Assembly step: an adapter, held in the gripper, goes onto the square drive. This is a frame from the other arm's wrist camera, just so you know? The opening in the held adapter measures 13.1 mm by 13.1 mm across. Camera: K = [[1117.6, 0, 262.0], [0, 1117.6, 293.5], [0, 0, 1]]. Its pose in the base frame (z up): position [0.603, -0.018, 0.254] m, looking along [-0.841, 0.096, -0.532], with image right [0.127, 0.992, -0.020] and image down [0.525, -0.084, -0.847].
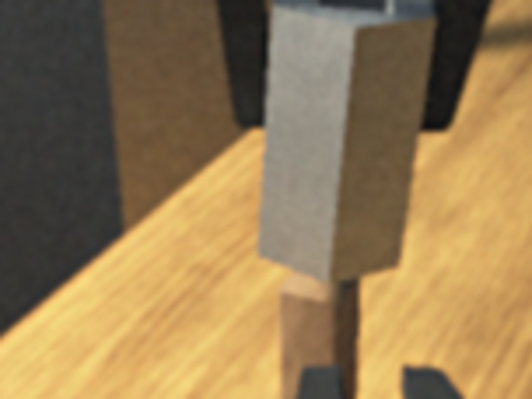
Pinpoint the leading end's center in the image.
(328, 243)
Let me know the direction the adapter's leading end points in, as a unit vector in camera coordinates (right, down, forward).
[-0.06, 0.85, 0.53]
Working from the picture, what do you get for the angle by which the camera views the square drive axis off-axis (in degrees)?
59°
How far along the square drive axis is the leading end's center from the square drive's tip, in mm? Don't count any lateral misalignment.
9.2 mm
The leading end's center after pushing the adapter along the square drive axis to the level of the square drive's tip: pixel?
(327, 285)
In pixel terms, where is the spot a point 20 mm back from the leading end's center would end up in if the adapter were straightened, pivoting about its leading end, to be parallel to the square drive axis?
(329, 145)
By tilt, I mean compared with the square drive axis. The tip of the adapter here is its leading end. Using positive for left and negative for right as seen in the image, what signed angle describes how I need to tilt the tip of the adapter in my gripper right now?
-4°
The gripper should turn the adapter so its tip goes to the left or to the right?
So the tip goes to the right.
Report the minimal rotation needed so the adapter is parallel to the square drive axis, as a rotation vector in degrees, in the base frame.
[5, 0, 0]
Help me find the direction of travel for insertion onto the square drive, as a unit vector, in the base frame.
[0.00, 0.00, -1.00]
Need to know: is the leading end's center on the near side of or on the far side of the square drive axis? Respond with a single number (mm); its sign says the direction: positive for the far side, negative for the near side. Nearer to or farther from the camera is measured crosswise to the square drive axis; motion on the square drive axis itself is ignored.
-1.4
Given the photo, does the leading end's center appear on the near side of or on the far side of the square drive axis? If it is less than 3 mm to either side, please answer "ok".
ok
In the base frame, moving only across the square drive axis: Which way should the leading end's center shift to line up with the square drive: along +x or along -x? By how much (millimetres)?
-x, 1.6 mm
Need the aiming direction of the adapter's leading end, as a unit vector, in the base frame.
[0.00, -0.08, -1.00]
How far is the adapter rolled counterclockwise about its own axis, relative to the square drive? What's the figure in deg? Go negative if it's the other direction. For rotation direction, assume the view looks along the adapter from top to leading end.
+23
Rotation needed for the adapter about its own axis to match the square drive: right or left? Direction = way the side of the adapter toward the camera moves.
Left
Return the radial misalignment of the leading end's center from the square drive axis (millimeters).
2.0 mm
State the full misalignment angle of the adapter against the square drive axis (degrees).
5°
